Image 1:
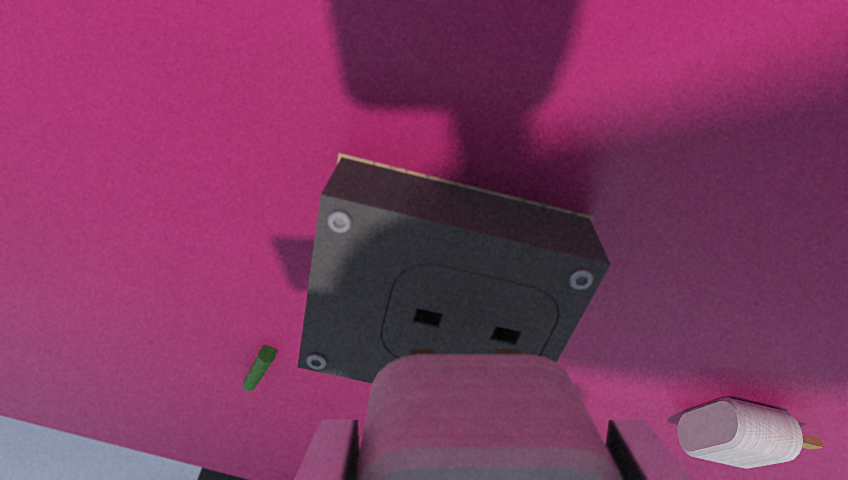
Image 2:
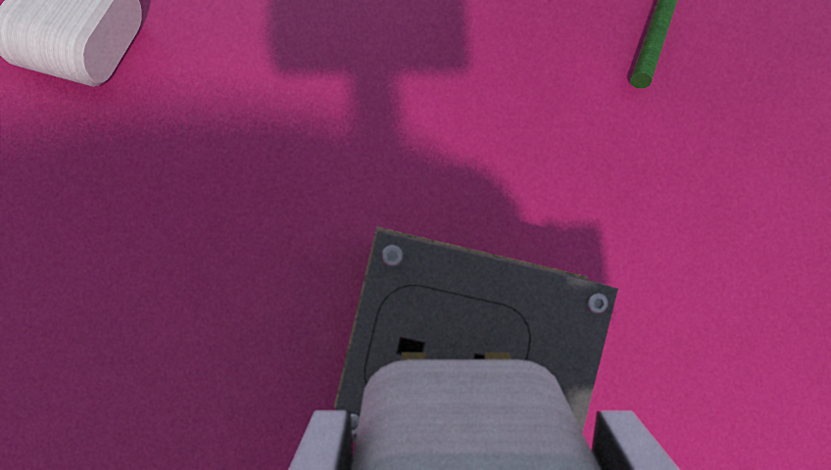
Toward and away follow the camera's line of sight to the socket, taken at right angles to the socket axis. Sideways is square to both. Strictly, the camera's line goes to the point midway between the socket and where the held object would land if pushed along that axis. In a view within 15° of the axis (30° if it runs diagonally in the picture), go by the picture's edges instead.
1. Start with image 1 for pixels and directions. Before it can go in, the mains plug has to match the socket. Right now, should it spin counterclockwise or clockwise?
clockwise

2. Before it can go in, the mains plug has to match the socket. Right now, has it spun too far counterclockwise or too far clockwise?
counterclockwise

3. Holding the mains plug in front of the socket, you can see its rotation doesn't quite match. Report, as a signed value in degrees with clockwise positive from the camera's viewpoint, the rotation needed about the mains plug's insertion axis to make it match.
+14 degrees

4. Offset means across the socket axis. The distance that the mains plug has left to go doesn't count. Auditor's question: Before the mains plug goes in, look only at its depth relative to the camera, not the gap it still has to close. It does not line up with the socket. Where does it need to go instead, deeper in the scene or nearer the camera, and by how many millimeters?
Nearer the camera, 2 mm

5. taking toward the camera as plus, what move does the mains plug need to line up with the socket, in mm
+2 mm

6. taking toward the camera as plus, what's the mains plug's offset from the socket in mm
-2 mm

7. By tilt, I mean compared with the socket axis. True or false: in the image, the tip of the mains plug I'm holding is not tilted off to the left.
False

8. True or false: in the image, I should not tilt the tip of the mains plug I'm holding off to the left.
True

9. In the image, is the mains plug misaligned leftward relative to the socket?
Yes

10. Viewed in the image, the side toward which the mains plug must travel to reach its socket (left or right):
Right

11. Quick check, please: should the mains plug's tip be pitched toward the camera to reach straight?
Yes

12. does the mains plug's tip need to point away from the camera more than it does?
no
